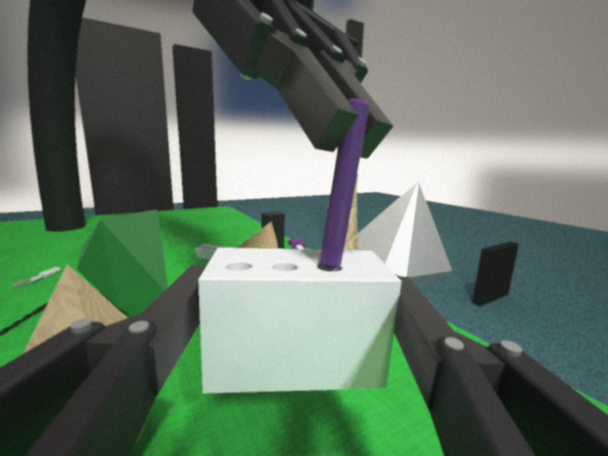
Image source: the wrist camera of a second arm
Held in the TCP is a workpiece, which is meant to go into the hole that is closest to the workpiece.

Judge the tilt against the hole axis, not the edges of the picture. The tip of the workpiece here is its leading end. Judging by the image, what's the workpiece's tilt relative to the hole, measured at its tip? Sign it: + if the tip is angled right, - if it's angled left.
-5°

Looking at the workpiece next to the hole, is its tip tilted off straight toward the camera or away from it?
Its tip is tilted off toward the camera.
